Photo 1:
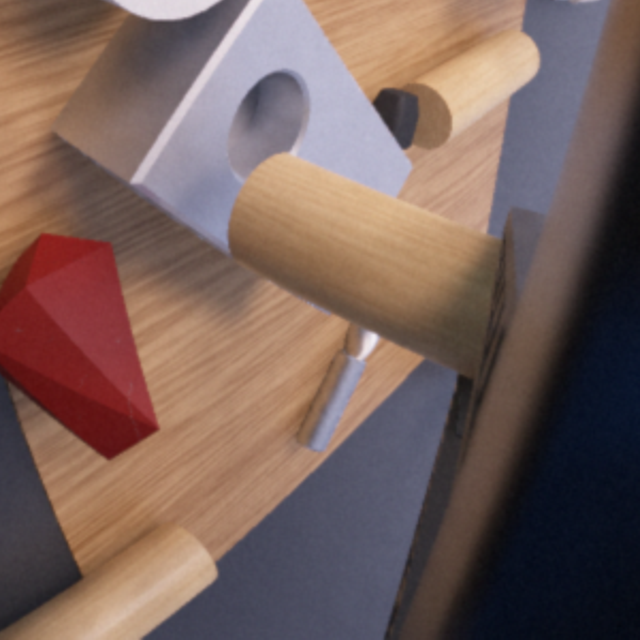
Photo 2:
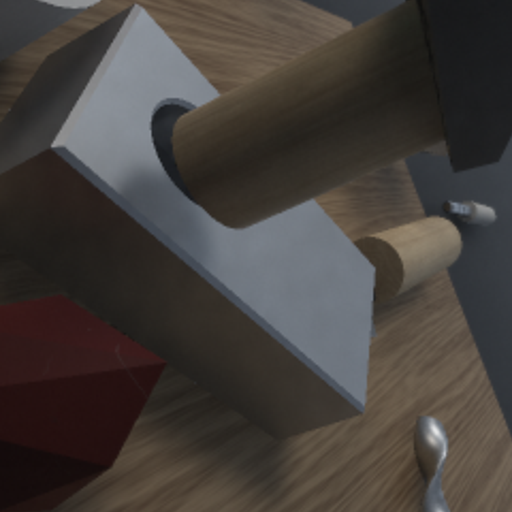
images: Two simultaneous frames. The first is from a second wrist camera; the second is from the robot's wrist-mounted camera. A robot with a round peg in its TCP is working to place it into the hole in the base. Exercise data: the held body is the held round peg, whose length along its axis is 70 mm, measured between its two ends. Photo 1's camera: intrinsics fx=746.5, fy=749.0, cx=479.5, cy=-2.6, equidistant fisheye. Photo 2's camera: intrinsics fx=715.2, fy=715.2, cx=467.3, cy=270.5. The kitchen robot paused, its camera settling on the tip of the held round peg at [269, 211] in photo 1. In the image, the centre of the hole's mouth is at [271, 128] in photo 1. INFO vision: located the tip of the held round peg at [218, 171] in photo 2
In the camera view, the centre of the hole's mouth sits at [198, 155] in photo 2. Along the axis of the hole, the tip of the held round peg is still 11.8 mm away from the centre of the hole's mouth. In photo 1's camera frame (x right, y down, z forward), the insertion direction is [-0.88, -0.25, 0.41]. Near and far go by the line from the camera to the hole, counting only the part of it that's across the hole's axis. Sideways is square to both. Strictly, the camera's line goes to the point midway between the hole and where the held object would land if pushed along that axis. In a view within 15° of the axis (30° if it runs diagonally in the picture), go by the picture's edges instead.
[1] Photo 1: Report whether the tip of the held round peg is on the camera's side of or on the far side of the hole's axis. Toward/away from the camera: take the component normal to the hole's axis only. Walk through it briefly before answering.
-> Photo 1: tip at [269, 211], hole at [271, 128]
Photo 2: tip at [218, 171], hole at [198, 155]
Let g be the gap along the axis, d the offset away from photo 1's camera, and s the offset downward in photo 1
s ≈ 14.6 mm
In photo 1 it looks 5.8 mm out along the axis: 0.81 g + 0.58 d - 0.03 s = 5.8
In photo 2 it looks 4.1 mm across the axis (down is positive): 0.81 d + 0.59 s = 4.1
Solving: g = 11.7 mm, d = -5.6 mm
Answer: Camera's side
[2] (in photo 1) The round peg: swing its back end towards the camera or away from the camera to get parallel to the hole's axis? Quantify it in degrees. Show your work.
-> If it were straight, the round peg would be seen about 57° from end-on
It's seen about 58° from end-on
Its back end leans 58 - 57 = 1° away from the camera, so its tip points towards the camera
Answer: 1° towards
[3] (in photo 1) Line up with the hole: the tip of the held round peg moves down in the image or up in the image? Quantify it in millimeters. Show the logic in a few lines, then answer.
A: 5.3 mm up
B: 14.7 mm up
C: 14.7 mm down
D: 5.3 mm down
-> Tip at [269, 211], hole at [271, 128]
Gap along the axis ≈ 11.8 mm
Pushed straight in, it lands at [224, 187]
Its miss has a component of 73.4 px down in the image
Scale that way ≈ 5.01 px/mm
Offset = 73.4 / 5.01 = 14.7 mm
Answer: B
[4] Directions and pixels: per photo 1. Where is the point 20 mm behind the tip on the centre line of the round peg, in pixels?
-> [358, 253]
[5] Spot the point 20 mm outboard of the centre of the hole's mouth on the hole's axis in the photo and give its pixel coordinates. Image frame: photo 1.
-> [350, 164]
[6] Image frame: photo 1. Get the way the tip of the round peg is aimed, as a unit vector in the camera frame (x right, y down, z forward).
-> [-0.89, -0.24, 0.38]
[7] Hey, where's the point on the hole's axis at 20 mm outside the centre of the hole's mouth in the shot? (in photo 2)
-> [276, 116]
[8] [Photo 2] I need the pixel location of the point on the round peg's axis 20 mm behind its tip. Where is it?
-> [308, 128]
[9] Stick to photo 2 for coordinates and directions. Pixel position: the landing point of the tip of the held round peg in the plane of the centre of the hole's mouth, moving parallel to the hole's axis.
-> [169, 194]
